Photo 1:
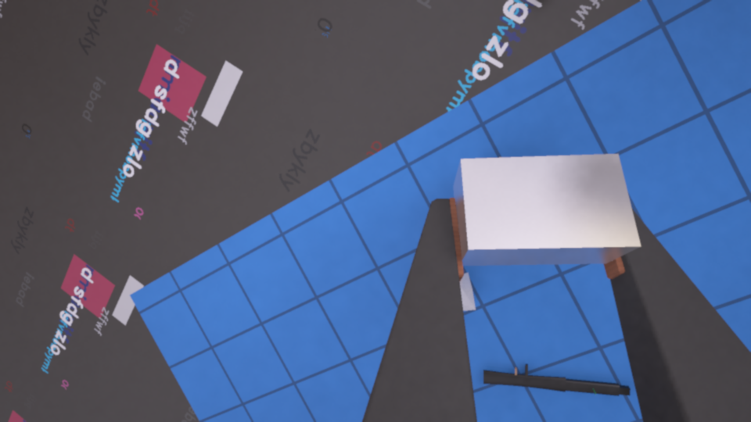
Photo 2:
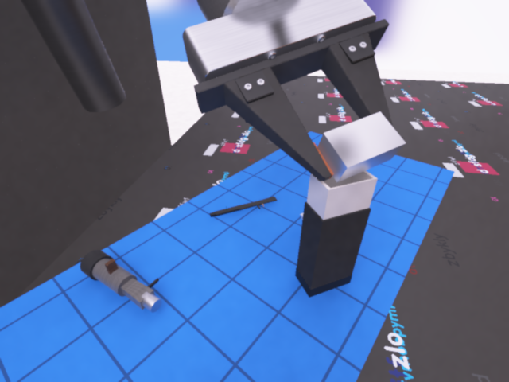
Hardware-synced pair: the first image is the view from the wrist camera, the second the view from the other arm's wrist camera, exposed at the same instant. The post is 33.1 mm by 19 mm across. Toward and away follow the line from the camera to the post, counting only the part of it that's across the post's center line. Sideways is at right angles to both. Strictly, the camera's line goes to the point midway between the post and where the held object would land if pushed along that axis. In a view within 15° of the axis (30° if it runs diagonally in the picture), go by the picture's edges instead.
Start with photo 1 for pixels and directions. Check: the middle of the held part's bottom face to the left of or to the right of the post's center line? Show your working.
Leading end at (525,223), post at (540,210)
Gap along the axis ≈ 11.7 mm
Pushed straight on, it lands at (520,216)
Its miss has a component of 19.6 px to the left
Scale that way ≈ 3.63 px/mm
Offset = 19.6 / 3.63 = 5.4 mm
Final answer: left

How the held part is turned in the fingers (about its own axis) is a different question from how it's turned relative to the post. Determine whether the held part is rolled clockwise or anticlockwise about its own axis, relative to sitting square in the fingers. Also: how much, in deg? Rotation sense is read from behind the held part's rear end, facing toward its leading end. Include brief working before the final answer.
Across its leading end, its midline runs from (455,224) to (596,221)
Square in the fingers, that would run from (456,226) to (596,220)
So it's rolled about 1° clockwise
Final answer: 1 degree clockwise

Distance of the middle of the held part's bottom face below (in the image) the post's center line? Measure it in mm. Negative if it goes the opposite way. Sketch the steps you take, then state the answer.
Leading end at (525,223), post at (540,210)
Gap along the axis ≈ 11.7 mm
Pushed straight on, it lands at (520,216)
Its miss has a component of 6.0 px toward the bottom of the picture
Scale that way ≈ 3.37 px/mm
Offset = 6.0 / 3.37 = 1.8 mm
Final answer: 1.8

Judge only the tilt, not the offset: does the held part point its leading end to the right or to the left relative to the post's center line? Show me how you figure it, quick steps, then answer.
Leading end at (525,223)
10 mm back along its center line: (537,210)
If it were straight, that would be at (530,230)
The difference has a component of 6.2 px to the right
At about 4.38 px/mm, that's 6.2 / 4.38 = 1.4 mm
Its rear end leans asin(1.4 / 10) = 8° that way, so its leading end points to the left
Final answer: left

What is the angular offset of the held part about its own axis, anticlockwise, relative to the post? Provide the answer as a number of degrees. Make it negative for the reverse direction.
5

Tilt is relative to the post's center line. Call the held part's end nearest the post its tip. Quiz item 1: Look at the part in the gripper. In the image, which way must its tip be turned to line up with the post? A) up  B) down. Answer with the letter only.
A

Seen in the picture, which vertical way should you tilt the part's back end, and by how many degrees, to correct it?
Down, 30°
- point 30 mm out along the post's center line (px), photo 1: (562,231)
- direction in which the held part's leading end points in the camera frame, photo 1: [0.07, 0.35, 0.93]
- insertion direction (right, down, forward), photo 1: [0.24, -0.15, 0.96]
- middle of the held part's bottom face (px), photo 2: (353,155)
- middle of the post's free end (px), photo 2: (343,176)
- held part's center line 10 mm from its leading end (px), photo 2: (360,145)
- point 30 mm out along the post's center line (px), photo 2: (353,126)
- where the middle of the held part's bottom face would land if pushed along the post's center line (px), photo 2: (349,172)
